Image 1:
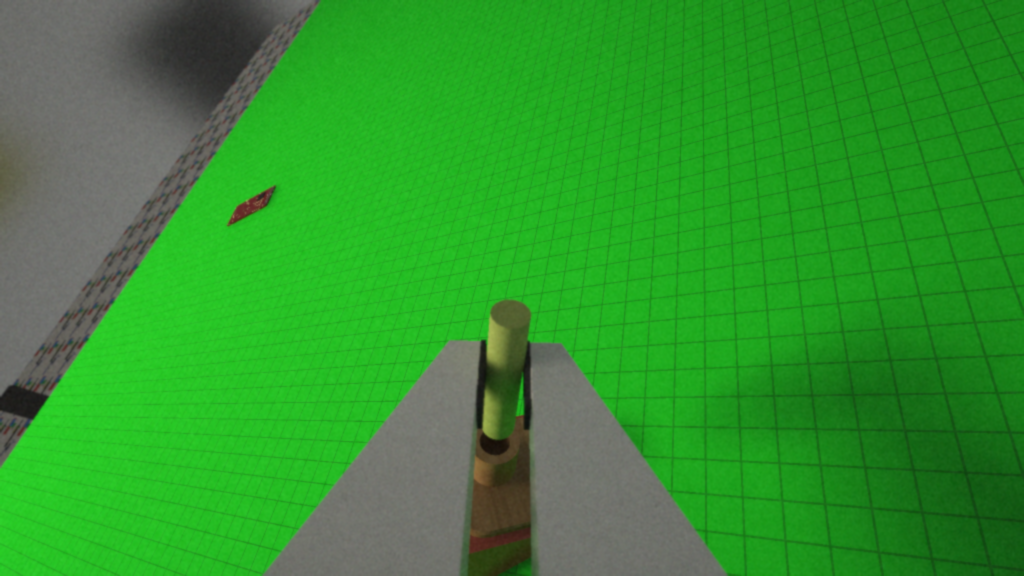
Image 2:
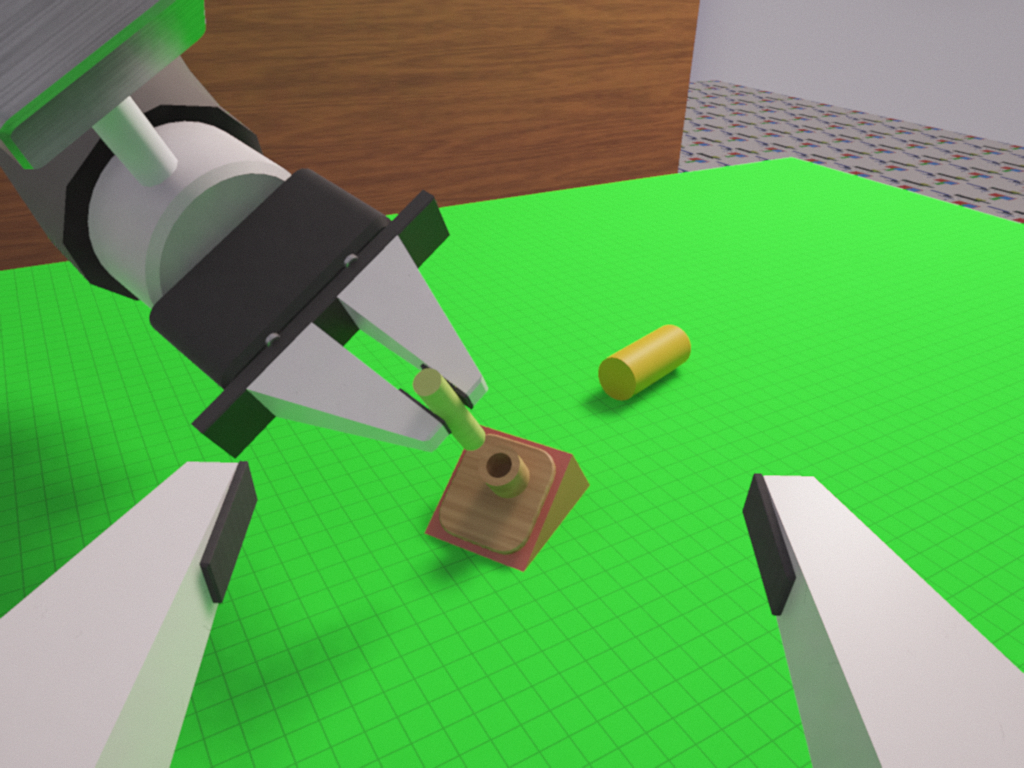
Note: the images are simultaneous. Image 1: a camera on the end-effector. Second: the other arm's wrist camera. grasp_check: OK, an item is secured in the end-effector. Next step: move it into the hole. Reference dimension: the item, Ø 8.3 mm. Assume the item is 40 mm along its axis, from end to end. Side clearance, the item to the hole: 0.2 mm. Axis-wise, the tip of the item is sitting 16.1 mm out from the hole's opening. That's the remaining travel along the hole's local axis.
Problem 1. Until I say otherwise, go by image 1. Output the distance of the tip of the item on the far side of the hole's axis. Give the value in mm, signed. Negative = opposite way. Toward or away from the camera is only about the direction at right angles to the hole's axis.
-5
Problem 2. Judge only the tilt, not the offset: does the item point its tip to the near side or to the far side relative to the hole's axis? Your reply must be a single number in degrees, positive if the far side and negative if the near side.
0
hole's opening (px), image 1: (495, 441)
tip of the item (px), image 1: (498, 424)
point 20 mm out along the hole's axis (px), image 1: (499, 398)
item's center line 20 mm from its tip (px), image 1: (503, 375)
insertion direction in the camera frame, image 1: [-0.08, 0.75, 0.66]
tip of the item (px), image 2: (472, 438)
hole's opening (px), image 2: (498, 465)
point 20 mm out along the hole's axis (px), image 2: (480, 442)
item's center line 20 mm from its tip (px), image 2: (451, 411)
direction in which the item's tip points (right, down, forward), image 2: [0.26, 0.44, 0.86]
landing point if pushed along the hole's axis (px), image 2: (487, 456)
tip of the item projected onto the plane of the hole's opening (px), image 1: (494, 457)
